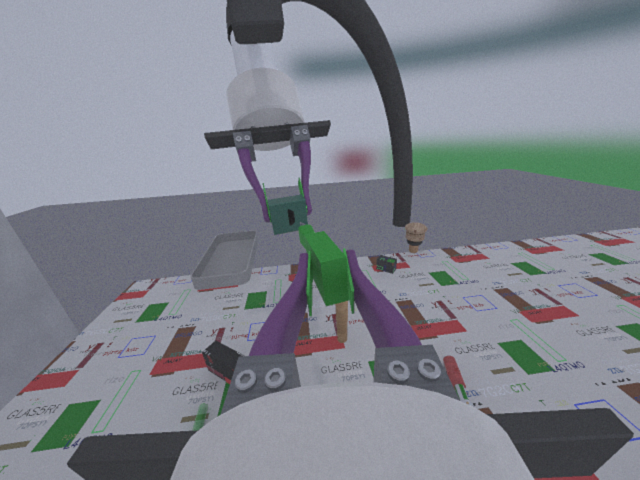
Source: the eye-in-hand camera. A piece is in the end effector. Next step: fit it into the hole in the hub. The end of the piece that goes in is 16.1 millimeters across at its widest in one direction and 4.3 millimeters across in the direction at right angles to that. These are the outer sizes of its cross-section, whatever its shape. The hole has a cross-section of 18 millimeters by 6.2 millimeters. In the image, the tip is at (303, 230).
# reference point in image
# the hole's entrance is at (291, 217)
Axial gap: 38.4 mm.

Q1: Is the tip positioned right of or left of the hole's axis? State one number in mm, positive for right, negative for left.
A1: 5
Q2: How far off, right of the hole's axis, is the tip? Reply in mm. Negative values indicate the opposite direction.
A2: 5
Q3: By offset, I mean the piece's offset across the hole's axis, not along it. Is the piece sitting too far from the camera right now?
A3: No
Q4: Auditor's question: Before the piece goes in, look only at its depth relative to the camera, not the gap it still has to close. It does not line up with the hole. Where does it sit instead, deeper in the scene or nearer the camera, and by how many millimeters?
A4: Nearer the camera, 2 mm
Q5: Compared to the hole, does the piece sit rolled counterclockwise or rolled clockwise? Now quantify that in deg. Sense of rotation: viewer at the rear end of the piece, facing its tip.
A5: 0.0°
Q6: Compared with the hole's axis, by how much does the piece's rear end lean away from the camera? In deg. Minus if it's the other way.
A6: -8.0
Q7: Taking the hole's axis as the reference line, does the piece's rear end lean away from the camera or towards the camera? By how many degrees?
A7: 8.0° towards
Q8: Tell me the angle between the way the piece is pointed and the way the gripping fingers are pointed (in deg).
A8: 15.7
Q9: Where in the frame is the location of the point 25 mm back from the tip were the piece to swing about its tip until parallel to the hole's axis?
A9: (310, 244)
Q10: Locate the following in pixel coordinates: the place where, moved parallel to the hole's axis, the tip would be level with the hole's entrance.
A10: (295, 213)
